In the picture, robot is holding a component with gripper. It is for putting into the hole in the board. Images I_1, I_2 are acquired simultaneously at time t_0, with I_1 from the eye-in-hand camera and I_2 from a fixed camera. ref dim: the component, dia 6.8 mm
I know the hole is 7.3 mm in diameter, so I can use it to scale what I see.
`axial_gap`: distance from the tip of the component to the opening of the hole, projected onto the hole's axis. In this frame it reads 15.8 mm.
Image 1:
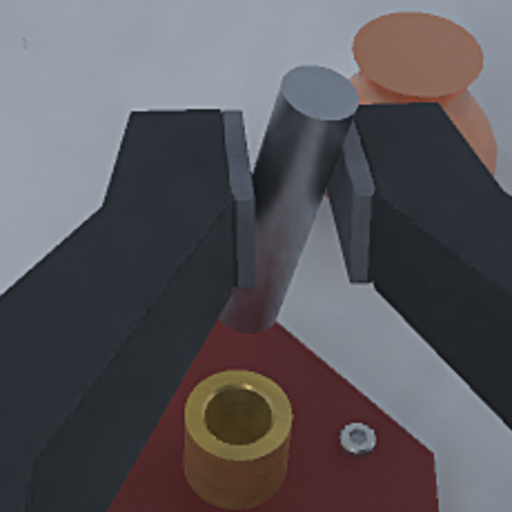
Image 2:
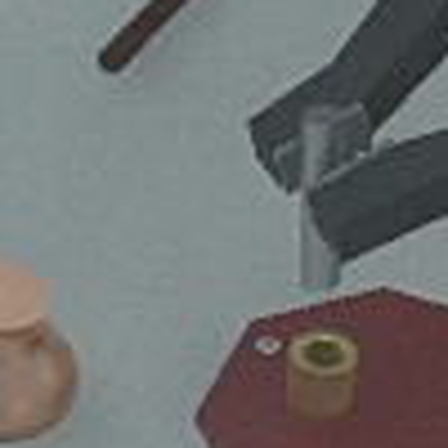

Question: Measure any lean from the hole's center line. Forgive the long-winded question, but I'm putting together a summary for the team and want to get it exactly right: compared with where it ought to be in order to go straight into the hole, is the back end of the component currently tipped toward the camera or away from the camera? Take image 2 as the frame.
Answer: Away

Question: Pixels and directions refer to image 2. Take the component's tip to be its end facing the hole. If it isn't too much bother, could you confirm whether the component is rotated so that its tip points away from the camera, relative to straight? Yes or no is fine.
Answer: No

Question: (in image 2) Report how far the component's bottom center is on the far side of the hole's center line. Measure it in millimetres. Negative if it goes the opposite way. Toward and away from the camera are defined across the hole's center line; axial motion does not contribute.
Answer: -0.9

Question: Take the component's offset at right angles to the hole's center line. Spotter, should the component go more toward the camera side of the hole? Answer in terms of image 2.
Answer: No

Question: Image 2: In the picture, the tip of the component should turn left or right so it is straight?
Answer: left

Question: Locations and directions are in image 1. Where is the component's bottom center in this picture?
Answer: [245, 306]

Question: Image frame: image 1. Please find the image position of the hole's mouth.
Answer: [238, 414]

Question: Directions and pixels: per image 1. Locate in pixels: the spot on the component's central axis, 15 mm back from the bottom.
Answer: [280, 205]

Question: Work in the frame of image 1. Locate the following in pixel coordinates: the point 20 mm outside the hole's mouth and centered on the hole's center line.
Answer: [246, 294]

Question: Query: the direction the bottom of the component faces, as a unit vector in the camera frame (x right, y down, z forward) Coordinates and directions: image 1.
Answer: [-0.22, 0.68, 0.70]

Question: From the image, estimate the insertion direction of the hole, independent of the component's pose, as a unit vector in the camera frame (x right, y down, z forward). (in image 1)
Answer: [-0.04, 0.71, 0.71]

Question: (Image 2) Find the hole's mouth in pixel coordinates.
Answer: [323, 351]

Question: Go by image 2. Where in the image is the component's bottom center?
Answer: [320, 280]

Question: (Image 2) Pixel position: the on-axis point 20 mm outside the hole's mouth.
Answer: [333, 258]

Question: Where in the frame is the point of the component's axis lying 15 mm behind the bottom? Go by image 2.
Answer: [321, 198]

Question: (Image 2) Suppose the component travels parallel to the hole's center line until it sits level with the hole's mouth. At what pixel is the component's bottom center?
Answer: [313, 354]

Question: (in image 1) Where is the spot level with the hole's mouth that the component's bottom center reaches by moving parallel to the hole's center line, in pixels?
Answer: [239, 398]
